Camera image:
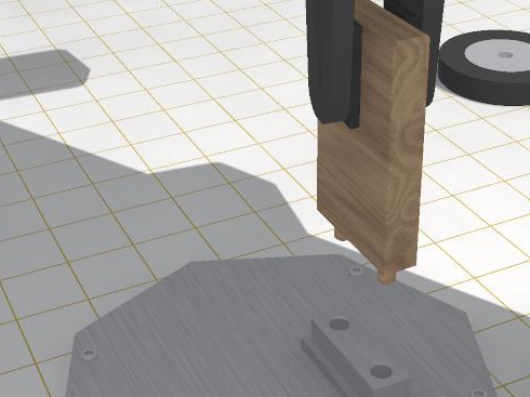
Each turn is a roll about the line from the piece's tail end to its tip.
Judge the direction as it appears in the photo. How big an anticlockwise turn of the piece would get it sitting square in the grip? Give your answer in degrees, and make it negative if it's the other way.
-8
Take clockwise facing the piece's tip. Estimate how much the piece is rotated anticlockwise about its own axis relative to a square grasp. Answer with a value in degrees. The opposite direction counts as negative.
-8
